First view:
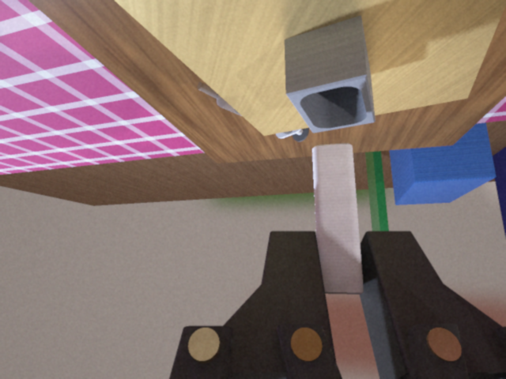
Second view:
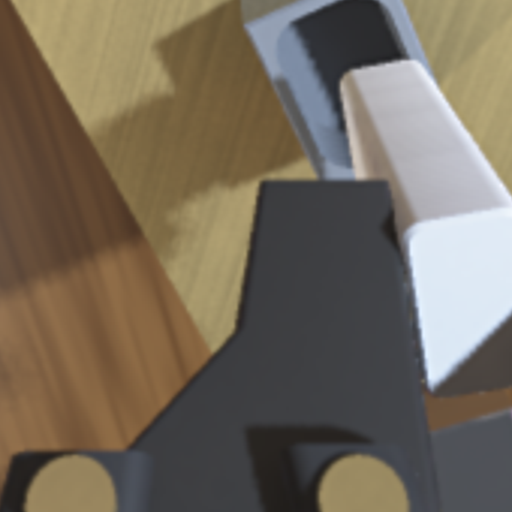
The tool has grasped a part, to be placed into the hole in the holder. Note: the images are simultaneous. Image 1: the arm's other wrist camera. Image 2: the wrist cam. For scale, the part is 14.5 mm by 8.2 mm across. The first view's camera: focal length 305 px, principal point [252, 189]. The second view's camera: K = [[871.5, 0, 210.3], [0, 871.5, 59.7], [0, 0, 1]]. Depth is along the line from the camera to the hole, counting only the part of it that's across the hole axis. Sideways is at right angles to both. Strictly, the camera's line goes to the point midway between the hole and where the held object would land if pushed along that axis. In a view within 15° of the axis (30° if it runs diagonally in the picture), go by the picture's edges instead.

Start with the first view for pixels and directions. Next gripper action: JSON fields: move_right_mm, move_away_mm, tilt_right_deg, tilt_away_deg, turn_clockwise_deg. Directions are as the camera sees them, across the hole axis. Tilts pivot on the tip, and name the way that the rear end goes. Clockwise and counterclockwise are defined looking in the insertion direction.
{"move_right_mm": 1.5, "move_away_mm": 1.0, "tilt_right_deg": 0, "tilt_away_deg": 0, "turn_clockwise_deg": -14}
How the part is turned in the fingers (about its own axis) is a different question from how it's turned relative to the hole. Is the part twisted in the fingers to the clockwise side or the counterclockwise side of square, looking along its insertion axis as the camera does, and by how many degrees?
the counterclockwise side, 12 degrees
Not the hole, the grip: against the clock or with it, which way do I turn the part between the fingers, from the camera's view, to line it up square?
with
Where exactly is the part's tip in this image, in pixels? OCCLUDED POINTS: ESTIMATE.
[330, 154]
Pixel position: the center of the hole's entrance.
[334, 110]
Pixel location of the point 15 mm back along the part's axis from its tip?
[334, 219]
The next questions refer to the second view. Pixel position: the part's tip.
[389, 130]
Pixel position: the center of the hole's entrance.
[354, 84]
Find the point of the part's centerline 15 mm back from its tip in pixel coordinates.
[423, 203]
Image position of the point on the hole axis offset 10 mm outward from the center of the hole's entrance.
[369, 119]
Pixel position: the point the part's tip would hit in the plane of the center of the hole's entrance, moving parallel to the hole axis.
[369, 88]
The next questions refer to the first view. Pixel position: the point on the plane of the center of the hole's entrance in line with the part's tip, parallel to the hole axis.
[328, 109]
